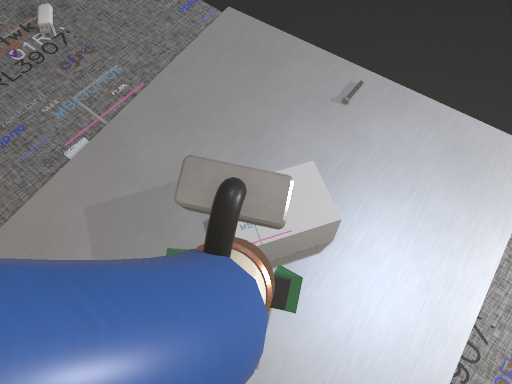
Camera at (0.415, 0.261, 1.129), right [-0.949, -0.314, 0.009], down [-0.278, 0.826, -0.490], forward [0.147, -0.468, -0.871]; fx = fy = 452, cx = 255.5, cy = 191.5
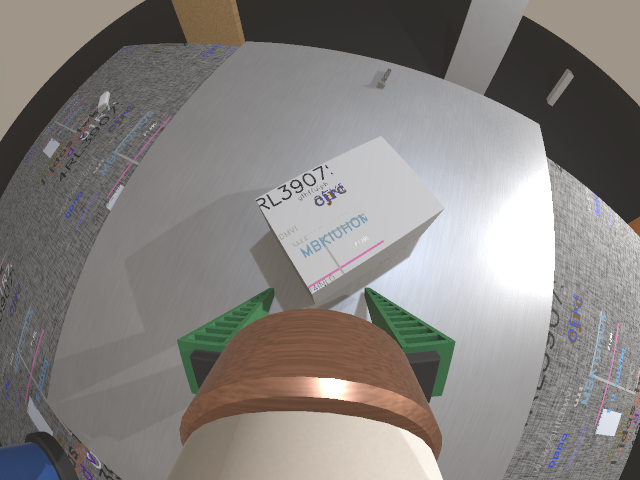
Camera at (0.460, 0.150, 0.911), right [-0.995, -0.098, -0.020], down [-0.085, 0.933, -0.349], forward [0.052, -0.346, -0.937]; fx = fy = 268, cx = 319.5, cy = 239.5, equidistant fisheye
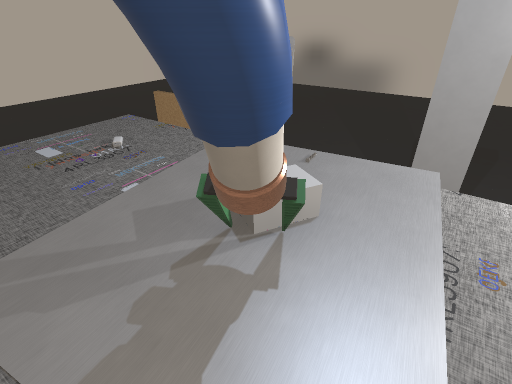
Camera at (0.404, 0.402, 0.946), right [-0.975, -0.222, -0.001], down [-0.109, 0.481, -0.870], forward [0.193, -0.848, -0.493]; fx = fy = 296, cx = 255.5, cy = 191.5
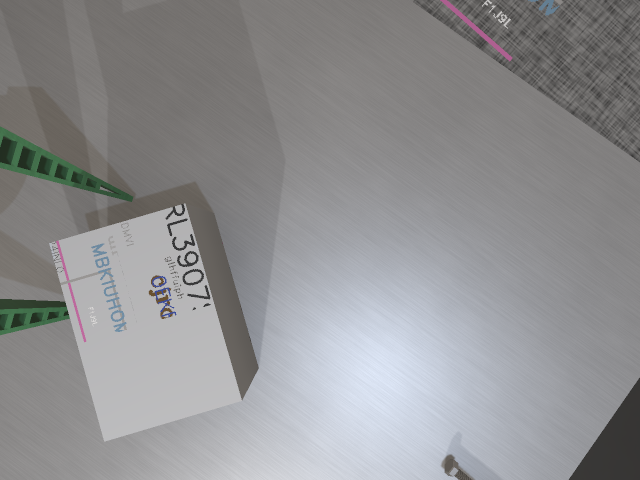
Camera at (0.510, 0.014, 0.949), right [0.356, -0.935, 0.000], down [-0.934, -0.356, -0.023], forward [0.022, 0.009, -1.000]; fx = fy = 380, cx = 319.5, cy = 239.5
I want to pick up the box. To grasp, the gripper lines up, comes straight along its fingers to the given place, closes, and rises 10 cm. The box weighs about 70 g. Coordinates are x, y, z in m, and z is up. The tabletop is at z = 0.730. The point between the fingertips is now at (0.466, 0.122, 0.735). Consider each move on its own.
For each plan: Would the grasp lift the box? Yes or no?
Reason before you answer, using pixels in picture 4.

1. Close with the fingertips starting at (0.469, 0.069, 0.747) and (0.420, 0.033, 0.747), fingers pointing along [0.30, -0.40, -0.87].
Open fingertips: (195, 284) and (225, 394)
Their height above the table: 0.017 m
Way in: a finger hits the box at (132, 297).
Answer: No

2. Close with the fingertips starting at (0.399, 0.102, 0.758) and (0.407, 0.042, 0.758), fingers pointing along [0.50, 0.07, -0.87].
Open fingertips: (76, 394) and (193, 422)
Their height above the table: 0.028 m
Way in: clear.
The fingers overlap it by 0.020 m from their tips.
They meet a corner or a slope.
That's too steep for friction to hold.
Answer: No
